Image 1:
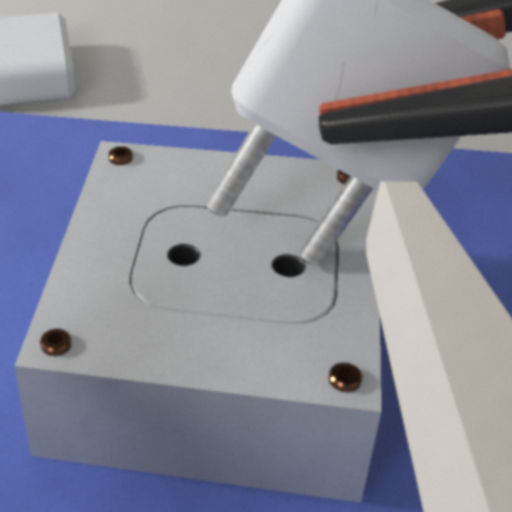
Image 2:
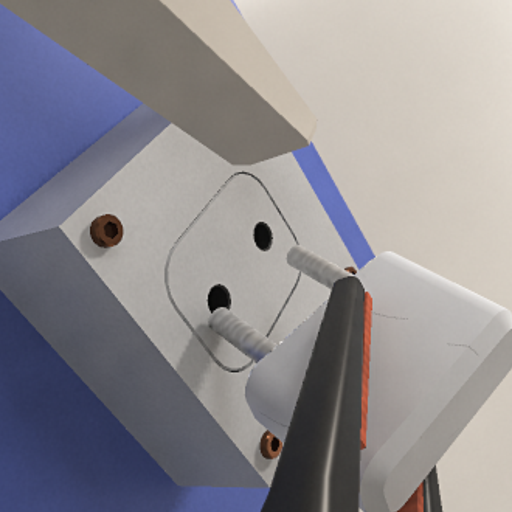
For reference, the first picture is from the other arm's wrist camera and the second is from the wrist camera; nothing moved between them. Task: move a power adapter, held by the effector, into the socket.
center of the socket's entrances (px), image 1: [235, 260]
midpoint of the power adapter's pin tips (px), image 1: [262, 235]
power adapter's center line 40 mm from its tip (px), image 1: [390, 39]
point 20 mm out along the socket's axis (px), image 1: [240, 171]
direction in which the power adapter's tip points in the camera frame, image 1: [-0.45, 0.79, 0.42]
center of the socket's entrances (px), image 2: [242, 266]
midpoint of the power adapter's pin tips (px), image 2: [256, 284]
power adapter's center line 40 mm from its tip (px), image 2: [417, 388]
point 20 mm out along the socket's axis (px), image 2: [326, 252]
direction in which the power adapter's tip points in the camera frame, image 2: [-0.74, -0.29, 0.61]
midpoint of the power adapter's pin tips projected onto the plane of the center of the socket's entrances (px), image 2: [236, 287]
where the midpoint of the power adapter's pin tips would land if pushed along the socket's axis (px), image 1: [260, 257]
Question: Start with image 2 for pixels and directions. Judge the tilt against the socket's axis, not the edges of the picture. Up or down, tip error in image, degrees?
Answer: Up 28.6°
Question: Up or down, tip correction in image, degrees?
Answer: Down 28.6°
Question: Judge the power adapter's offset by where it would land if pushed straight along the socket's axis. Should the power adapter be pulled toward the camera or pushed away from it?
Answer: pushed
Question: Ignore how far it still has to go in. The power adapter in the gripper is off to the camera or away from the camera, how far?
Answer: To the camera, 2.7 mm.
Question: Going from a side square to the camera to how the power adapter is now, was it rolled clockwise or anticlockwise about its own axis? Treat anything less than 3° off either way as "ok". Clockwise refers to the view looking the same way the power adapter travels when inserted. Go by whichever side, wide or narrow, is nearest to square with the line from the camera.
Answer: clockwise
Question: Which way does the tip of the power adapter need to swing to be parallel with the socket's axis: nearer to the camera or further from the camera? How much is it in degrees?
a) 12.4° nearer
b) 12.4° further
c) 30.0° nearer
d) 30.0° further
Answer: a
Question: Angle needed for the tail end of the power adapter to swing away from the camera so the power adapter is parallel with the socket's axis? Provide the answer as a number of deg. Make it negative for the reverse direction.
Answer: 12.4
